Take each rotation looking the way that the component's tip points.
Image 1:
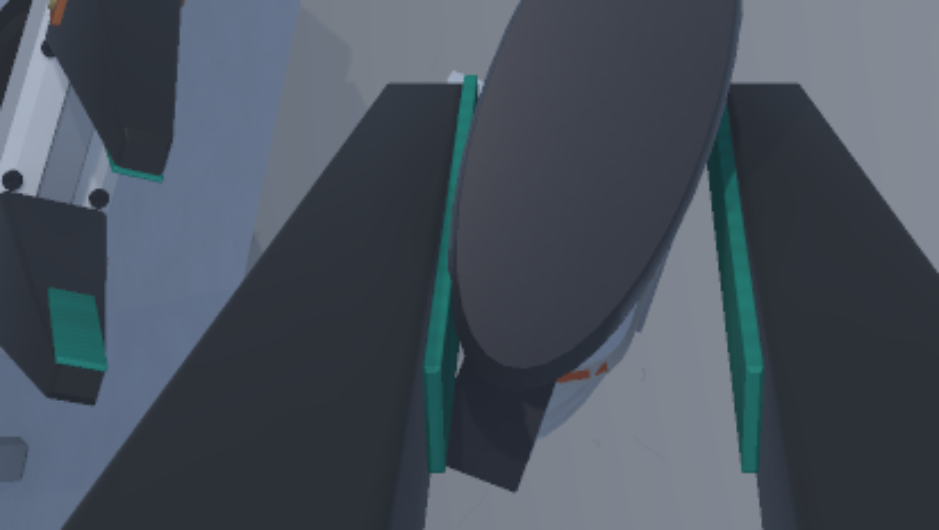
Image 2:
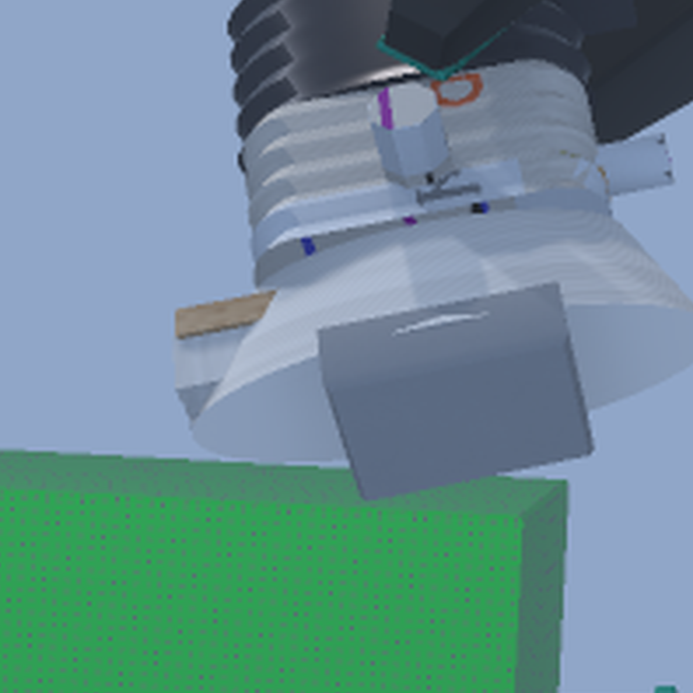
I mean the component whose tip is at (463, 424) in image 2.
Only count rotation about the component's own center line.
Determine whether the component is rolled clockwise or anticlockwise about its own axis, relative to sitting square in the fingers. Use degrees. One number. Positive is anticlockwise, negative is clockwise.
-20
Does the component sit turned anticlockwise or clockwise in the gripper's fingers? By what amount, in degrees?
20° clockwise
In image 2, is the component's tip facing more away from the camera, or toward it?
Toward
